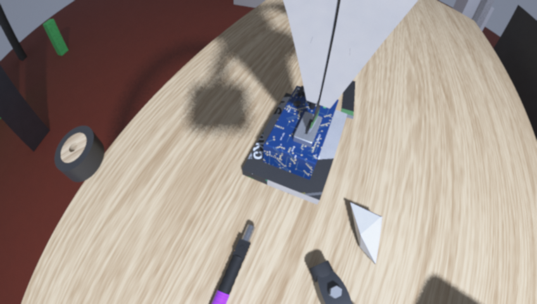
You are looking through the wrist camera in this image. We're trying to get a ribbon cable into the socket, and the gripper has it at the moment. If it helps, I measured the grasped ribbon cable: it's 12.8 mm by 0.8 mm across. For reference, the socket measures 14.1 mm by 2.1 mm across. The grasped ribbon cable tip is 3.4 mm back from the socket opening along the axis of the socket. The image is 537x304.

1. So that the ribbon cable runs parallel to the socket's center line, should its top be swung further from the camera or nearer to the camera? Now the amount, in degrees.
0°

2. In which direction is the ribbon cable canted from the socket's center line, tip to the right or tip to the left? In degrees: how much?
0°

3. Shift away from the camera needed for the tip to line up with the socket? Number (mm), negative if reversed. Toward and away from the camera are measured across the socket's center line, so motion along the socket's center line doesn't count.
1.4
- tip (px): (313, 125)
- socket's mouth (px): (308, 126)
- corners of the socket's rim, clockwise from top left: (310, 118), (313, 119), (306, 134), (304, 133)
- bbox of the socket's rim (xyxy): [304, 118, 313, 134]
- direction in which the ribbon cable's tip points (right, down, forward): [-0.06, 0.54, 0.84]
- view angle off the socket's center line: 40°
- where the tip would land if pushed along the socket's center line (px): (312, 128)
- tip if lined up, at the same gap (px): (309, 123)
